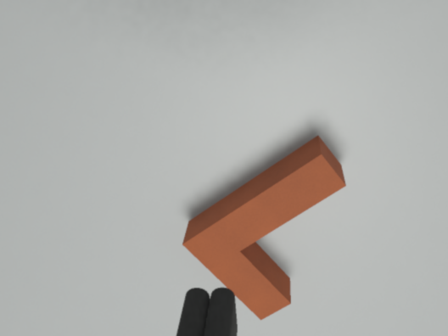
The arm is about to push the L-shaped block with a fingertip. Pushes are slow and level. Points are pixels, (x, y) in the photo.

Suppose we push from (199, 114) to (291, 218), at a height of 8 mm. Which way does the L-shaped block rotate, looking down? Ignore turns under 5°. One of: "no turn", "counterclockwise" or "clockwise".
clockwise
